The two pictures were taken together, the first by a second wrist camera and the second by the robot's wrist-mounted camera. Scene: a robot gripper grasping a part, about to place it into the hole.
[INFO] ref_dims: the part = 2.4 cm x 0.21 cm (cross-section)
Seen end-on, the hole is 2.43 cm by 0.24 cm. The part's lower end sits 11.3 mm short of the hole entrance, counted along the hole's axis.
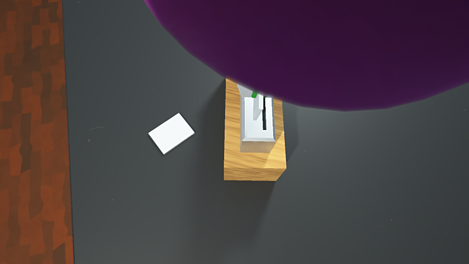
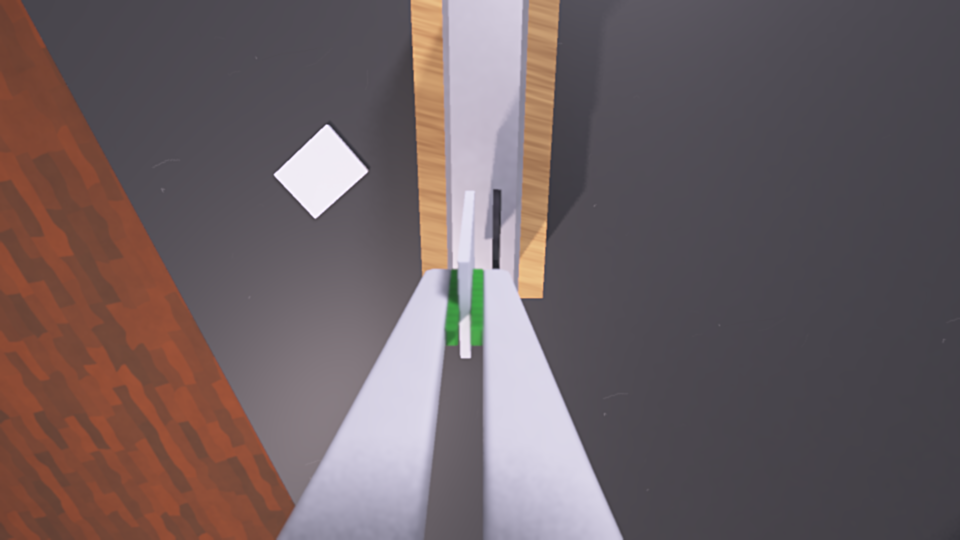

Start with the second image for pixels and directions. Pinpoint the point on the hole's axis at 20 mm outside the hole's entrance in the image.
[499, 251]
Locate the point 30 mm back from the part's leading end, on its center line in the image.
[465, 307]
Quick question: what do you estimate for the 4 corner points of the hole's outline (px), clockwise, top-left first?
[492, 189], [501, 189], [499, 272], [491, 272]
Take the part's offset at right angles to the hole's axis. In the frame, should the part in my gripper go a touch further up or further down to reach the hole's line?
down
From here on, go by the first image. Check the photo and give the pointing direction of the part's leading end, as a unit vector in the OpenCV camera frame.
[-0.02, 0.13, 0.99]
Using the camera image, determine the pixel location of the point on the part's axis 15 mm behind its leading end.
[257, 94]
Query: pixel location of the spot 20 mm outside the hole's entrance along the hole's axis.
[268, 97]
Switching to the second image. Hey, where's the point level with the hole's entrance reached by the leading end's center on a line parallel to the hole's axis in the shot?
[471, 225]
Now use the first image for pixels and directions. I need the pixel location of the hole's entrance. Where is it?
[264, 112]
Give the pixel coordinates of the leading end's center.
[254, 101]
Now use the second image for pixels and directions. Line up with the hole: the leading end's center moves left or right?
right
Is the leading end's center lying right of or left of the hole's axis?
left
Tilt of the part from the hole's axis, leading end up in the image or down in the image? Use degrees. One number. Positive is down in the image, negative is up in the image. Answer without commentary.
-15
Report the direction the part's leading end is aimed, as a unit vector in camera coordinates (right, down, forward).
[0.02, -0.55, 0.83]
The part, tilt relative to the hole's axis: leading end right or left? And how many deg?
right, 1 degree
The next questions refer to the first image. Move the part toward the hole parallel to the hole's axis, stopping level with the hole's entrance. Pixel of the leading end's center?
[253, 109]
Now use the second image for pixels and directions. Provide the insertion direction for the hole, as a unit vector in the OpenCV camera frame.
[0.01, -0.32, 0.95]
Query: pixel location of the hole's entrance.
[496, 232]
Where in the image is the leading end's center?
[470, 234]
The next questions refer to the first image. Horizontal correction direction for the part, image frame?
right
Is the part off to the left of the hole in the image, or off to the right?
It's off to the left.
